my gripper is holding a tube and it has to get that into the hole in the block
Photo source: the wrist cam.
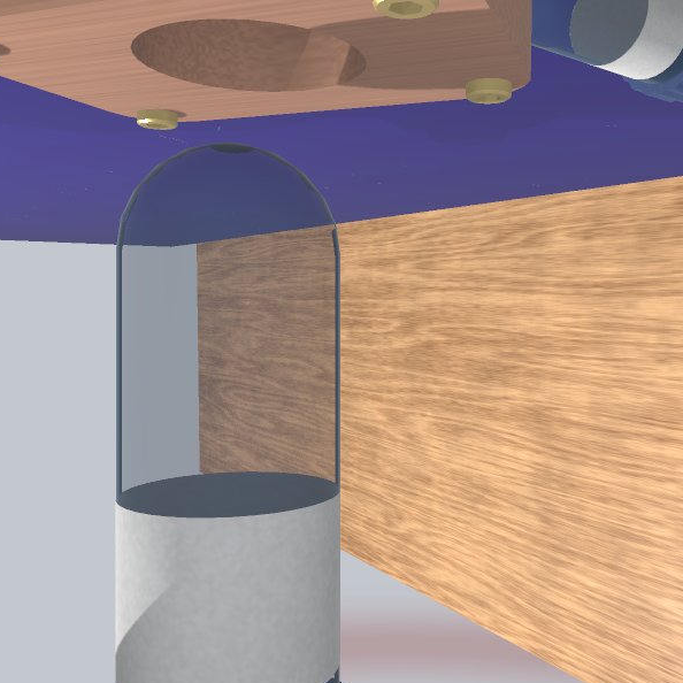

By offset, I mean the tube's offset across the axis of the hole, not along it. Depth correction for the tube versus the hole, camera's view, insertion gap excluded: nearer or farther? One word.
nearer
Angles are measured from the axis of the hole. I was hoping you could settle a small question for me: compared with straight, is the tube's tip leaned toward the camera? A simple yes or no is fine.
No
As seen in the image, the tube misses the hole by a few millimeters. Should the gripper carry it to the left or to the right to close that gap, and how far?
To the right, 2 mm
